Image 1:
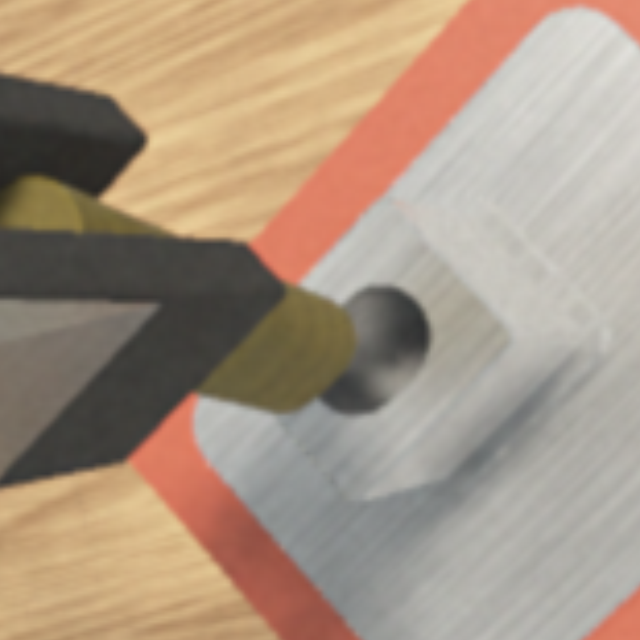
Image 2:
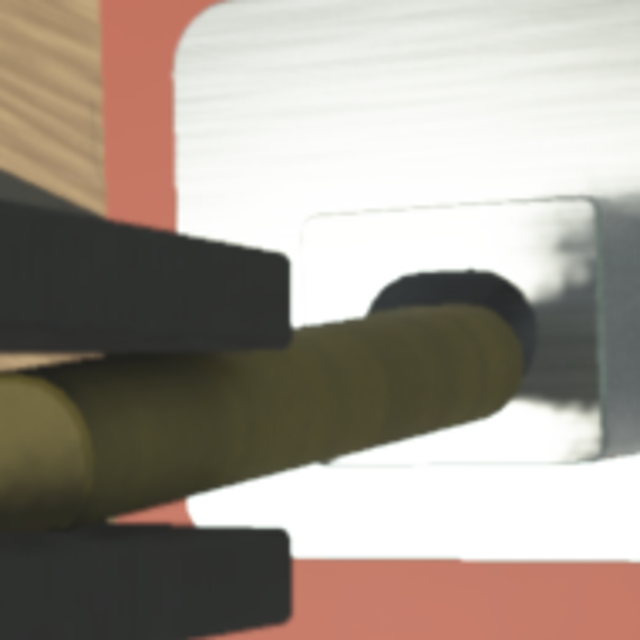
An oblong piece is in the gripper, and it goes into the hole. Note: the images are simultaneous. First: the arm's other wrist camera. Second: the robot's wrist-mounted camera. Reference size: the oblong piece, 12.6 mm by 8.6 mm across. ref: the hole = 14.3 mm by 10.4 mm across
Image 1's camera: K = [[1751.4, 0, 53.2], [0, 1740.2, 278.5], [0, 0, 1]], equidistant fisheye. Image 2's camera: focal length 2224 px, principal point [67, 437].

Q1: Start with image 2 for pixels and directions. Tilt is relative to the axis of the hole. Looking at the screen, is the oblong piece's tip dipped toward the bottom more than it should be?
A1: No
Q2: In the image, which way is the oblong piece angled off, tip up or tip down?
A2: Tip up
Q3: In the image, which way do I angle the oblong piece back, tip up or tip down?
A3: Tip down
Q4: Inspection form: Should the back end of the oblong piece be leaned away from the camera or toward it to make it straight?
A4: The back end should be leaned 6° toward the camera.
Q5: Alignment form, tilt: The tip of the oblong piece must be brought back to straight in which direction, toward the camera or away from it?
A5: The tip must be brought back 6° away from the camera.
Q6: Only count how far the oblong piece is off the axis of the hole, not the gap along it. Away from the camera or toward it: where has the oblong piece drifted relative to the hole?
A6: Toward it
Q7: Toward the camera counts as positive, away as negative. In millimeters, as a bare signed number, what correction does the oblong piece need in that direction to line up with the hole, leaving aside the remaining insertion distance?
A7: -2.9
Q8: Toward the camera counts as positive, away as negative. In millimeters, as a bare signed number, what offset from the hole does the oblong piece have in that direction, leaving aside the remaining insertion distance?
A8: 2.9
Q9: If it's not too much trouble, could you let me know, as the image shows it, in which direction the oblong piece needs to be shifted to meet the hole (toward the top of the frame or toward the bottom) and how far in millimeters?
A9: Toward the top of the frame, 2.2 mm
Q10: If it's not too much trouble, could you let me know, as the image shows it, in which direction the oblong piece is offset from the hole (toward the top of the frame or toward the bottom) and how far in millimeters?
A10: Toward the bottom of the frame, 2.2 mm
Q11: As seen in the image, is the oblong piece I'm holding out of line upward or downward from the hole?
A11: downward
